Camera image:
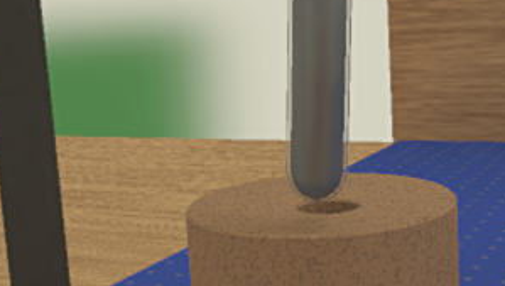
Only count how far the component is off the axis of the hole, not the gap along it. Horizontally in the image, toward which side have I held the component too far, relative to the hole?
The left.
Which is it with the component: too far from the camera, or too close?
Too close to the camera, 20.8 mm.
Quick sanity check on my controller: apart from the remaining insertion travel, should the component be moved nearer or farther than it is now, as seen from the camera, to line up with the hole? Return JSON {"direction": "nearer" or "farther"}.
{"direction": "farther"}
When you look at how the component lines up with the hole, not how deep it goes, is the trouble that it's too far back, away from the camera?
No
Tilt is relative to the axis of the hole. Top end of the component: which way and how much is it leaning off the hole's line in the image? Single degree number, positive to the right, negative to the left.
4°
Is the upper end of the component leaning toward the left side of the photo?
No
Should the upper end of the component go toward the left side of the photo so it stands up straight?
Yes
